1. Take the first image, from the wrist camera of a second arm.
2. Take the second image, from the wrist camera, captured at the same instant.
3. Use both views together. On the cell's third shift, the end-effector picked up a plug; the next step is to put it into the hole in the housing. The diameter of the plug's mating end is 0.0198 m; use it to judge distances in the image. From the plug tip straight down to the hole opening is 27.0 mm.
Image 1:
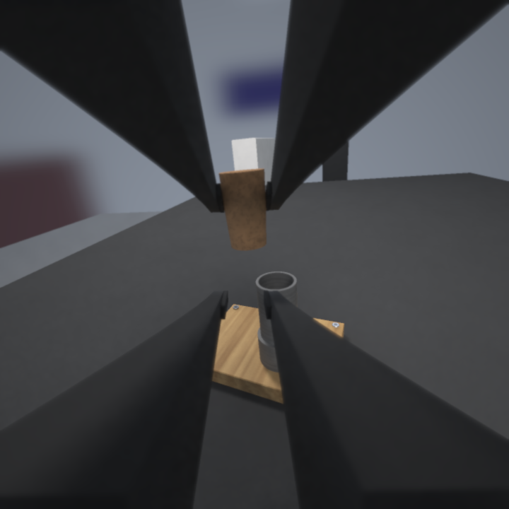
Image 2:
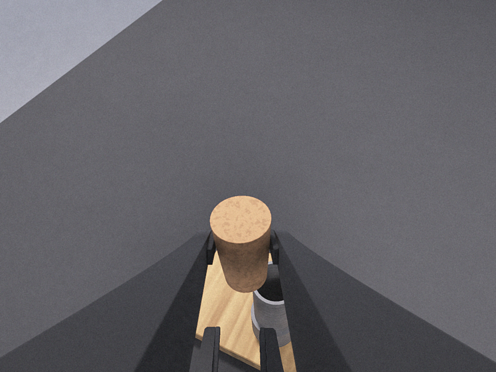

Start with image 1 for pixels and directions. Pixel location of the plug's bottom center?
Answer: (248, 244)
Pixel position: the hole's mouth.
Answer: (276, 280)
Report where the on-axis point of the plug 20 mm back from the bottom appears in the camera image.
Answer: (244, 204)
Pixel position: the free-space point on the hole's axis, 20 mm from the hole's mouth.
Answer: (273, 248)
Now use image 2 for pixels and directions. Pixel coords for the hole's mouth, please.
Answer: (275, 281)
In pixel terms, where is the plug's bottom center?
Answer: (245, 273)
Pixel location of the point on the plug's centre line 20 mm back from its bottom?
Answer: (243, 244)
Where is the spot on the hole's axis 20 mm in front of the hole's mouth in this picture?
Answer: (275, 260)
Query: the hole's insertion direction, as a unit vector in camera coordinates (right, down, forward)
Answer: [0.05, 0.70, 0.71]
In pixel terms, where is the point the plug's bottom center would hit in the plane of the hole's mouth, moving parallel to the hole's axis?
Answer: (248, 300)
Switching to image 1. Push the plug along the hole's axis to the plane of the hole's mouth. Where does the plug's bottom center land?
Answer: (253, 291)
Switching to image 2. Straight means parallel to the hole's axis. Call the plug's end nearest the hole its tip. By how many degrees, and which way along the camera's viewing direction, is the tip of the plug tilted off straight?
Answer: 2° toward the camera
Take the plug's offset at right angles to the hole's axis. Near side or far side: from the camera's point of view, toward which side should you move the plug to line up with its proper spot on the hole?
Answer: Far side
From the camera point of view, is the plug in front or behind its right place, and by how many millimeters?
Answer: In front, 10 mm
